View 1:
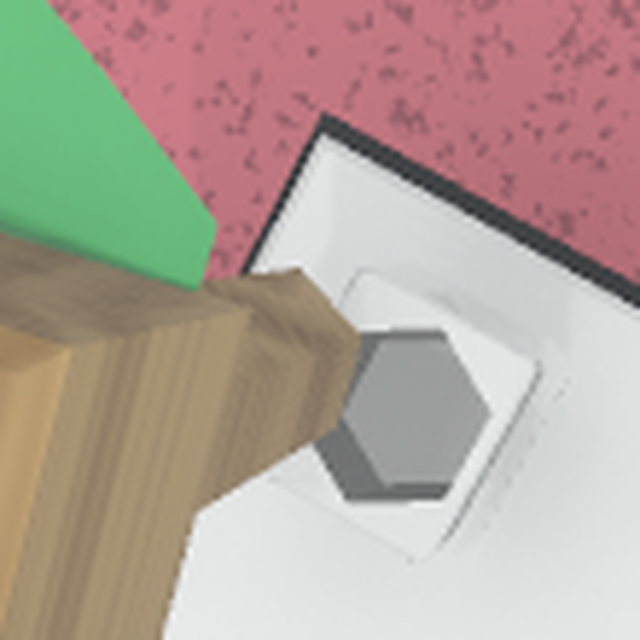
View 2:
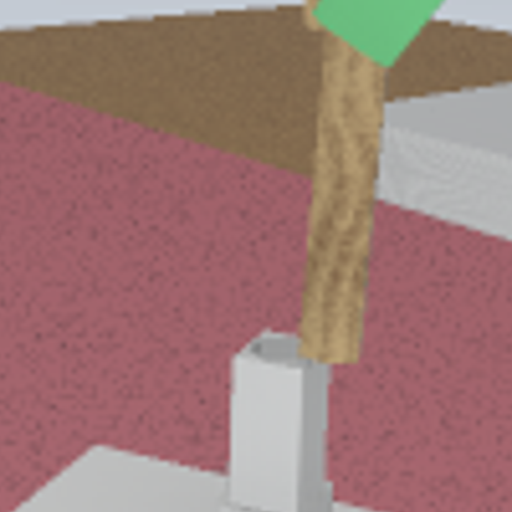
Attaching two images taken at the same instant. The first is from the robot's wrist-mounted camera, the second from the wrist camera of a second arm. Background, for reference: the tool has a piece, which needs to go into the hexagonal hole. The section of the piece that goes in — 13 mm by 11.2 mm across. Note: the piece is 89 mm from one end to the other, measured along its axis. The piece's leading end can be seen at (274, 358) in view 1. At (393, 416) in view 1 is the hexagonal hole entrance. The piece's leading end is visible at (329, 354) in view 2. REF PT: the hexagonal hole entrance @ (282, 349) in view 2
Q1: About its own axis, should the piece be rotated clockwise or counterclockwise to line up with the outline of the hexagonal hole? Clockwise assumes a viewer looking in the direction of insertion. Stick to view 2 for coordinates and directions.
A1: clockwise

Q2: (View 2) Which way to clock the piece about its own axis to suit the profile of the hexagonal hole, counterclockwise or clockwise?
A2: clockwise

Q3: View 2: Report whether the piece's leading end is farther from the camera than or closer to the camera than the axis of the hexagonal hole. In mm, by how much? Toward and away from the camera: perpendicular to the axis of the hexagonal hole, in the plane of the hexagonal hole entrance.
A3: 2.6 mm closer

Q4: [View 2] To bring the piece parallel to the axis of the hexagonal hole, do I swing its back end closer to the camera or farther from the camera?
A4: closer

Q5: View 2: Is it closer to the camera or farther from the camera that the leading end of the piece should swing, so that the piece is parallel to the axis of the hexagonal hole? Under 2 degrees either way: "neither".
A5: farther

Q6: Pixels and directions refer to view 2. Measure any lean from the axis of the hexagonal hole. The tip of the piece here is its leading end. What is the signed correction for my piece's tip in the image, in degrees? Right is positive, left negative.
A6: 2°

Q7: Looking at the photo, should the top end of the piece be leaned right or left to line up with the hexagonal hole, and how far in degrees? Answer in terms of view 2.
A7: Left, 2°

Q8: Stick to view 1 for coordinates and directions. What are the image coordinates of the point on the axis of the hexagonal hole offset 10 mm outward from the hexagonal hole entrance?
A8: (381, 418)

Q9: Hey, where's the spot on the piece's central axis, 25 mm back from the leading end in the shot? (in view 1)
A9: (193, 387)

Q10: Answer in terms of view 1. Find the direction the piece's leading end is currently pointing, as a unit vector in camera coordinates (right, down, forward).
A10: [0.20, -0.27, 0.94]

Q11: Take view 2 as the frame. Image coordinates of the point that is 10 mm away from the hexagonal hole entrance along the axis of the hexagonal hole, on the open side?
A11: (285, 300)

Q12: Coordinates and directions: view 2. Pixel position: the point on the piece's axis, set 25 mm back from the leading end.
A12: (341, 225)

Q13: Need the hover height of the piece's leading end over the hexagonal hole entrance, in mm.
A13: 0.7

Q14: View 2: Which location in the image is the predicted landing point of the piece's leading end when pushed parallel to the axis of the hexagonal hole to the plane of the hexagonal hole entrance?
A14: (329, 357)

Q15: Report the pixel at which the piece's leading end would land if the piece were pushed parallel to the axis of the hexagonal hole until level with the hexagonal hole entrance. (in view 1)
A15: (275, 359)

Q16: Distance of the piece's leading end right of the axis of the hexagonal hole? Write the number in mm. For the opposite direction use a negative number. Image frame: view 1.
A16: -8.4
